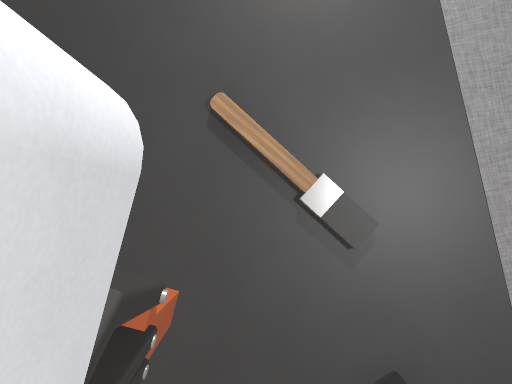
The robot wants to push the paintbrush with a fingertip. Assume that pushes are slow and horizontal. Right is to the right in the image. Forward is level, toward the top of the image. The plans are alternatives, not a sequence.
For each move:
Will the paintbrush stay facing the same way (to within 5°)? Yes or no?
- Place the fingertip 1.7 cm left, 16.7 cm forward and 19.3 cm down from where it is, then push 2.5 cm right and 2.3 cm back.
Yes
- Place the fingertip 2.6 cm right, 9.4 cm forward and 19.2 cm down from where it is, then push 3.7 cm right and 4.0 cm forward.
No
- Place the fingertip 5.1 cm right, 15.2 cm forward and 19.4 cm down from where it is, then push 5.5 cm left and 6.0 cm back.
No
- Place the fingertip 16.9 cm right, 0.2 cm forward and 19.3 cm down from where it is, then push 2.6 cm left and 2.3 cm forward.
Yes
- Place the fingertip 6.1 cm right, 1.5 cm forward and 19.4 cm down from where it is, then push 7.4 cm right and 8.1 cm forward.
No
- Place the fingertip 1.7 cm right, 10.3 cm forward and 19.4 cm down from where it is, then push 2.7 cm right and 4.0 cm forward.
No
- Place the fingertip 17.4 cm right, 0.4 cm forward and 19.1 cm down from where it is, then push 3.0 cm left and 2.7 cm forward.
Yes
